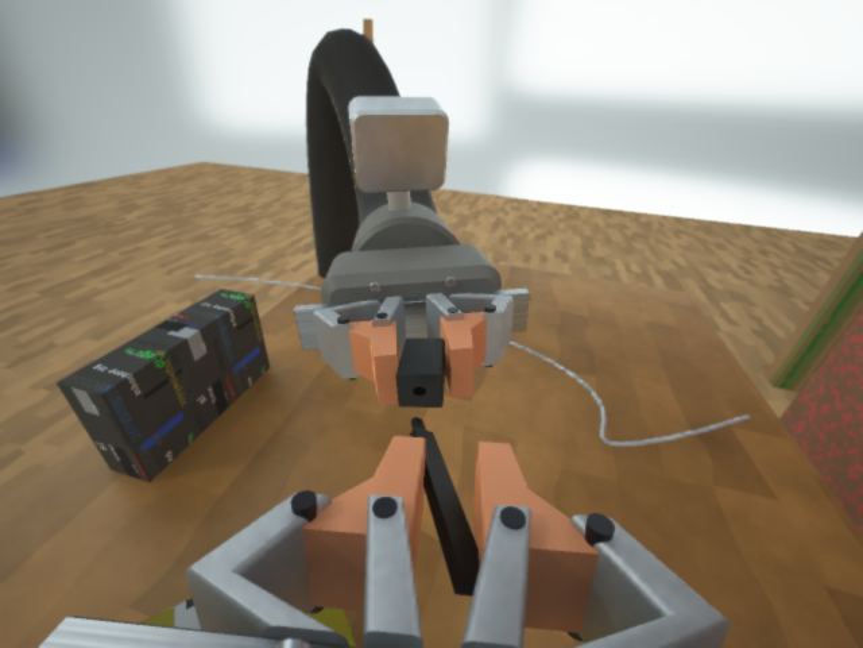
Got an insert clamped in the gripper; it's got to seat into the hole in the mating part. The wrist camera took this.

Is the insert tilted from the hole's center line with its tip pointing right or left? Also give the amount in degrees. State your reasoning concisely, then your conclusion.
Tip at [416, 421]
50 mm back along its center line: [471, 582]
If it were straight, that would be at [386, 603]
The difference has a component of 80.1 px right
At about 5.41 px/mm, that's 80.1 / 5.41 = 14.8 mm
Its back end leans asin(14.8 / 50) = 17° that way, so its tip points left
So: Left, 17°
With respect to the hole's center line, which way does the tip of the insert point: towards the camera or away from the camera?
Away
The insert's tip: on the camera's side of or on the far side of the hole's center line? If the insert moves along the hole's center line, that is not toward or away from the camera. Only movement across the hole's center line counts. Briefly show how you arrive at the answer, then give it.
Tip at [416, 421], hole at [419, 391]
Gap along the axis ≈ 12.2 mm
Pushed straight in, it lands at [420, 396]
Its miss has a component of 5.2 px away from the camera
Scale that way ≈ 2.42 px/mm
Offset = 5.2 / 2.42 = 2.1 mm
So: Far side
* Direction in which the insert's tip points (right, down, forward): [-0.24, -0.35, 0.90]
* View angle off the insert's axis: 37°
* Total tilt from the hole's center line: 19°
